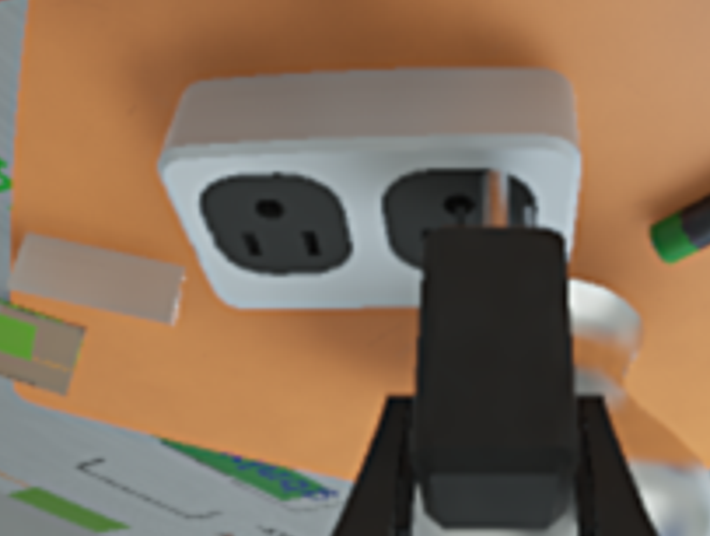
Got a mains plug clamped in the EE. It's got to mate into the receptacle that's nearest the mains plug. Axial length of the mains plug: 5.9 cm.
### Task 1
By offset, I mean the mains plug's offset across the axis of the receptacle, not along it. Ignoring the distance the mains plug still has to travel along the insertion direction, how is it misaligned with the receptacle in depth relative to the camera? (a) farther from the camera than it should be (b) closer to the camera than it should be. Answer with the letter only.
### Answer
b
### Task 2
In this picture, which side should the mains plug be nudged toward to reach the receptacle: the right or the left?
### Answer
It should be nudged toward the left.
